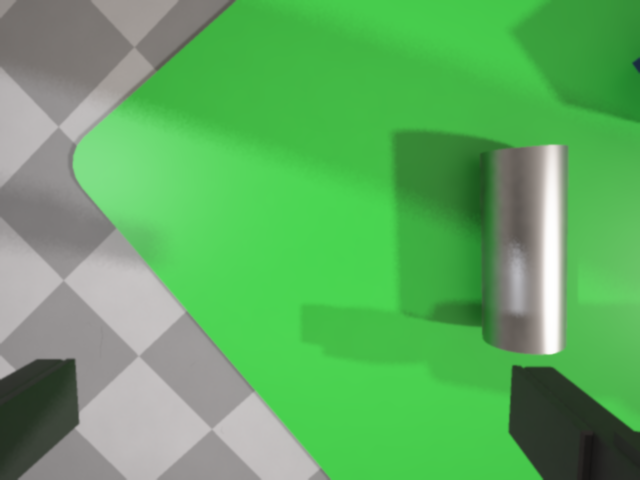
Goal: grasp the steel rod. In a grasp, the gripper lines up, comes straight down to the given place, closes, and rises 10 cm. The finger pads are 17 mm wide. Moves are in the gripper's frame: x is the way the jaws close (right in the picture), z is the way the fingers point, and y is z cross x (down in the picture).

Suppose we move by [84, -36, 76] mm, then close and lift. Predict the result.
It's held firmly, and lifts cleanly.
